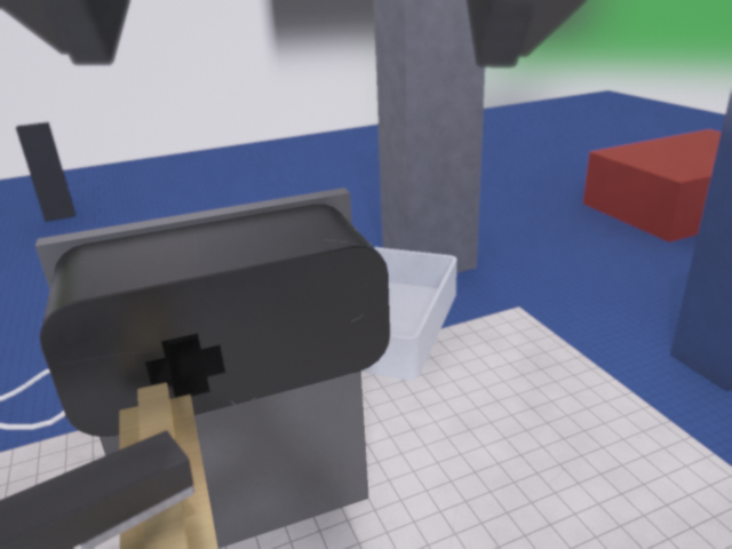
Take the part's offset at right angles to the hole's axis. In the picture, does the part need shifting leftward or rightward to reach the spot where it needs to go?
It needs shifting rightward.
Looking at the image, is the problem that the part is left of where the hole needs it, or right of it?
It's left of it.
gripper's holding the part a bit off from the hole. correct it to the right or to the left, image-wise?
to the right
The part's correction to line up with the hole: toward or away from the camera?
Toward
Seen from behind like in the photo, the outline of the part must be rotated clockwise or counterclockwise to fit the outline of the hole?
counterclockwise
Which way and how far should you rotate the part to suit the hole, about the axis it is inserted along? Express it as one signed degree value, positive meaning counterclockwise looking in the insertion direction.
+2°
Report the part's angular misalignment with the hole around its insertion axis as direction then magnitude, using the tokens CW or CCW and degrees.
CW 2
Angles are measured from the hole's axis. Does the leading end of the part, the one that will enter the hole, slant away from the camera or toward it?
away
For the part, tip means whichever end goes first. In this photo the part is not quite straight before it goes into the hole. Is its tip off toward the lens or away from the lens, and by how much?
Away from the lens, 2°
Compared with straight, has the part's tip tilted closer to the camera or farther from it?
Farther from the camera.
